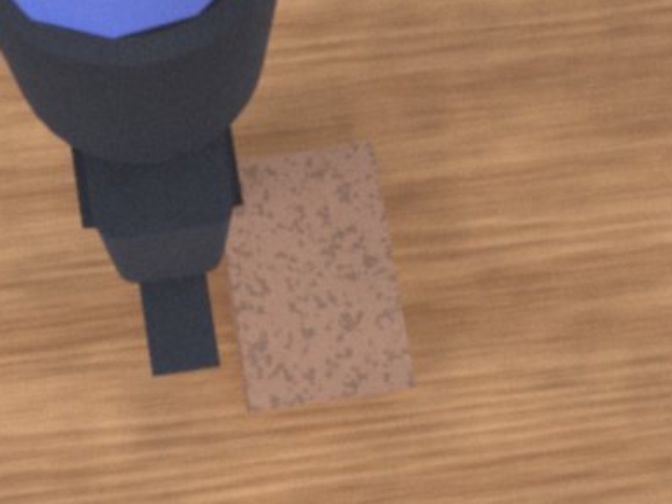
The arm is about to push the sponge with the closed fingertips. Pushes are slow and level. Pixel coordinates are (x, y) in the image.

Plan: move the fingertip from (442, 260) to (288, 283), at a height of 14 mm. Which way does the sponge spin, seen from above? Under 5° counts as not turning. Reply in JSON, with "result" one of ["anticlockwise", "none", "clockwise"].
{"result": "none"}
